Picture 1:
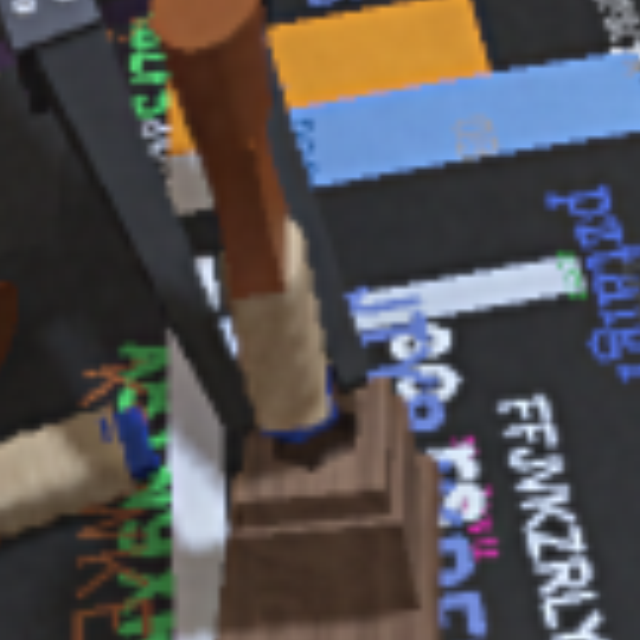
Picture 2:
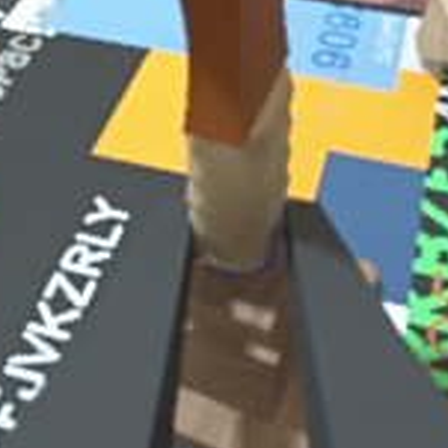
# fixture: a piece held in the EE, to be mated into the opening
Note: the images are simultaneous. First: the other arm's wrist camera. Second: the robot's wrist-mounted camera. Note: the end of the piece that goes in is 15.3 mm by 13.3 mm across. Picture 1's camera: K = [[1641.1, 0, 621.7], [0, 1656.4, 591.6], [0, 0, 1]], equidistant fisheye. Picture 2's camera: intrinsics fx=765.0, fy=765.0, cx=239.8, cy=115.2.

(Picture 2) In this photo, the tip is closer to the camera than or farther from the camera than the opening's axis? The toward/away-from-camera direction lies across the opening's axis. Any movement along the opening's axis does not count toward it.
closer
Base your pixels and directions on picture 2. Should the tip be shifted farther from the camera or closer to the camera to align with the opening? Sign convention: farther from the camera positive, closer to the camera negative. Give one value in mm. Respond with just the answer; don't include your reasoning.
+3.1
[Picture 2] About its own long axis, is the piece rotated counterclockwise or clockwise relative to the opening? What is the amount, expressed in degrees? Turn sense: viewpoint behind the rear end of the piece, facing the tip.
counterclockwise, 4 degrees
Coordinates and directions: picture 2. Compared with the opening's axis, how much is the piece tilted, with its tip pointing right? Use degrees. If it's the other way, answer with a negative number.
+1
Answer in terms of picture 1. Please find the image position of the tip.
(297, 414)
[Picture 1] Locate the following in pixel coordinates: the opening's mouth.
(315, 436)
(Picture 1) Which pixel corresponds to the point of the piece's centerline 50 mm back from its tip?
(246, 188)
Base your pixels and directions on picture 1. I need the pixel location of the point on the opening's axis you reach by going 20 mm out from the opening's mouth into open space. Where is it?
(294, 353)
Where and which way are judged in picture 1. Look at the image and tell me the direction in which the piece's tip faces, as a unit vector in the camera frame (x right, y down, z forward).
[0.03, 0.64, 0.77]
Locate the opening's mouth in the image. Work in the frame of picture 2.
(233, 241)
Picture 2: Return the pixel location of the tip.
(242, 243)
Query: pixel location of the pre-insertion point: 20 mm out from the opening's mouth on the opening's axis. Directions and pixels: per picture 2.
(232, 169)
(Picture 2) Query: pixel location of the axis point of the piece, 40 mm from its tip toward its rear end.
(239, 74)
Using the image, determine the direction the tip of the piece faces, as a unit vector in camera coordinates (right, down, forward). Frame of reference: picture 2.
[0.01, 0.72, 0.69]
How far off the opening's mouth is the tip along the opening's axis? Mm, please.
3.7 mm
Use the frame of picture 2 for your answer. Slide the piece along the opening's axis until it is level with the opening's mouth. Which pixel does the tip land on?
(242, 255)
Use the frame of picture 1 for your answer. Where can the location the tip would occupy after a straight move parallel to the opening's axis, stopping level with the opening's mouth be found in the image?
(301, 429)
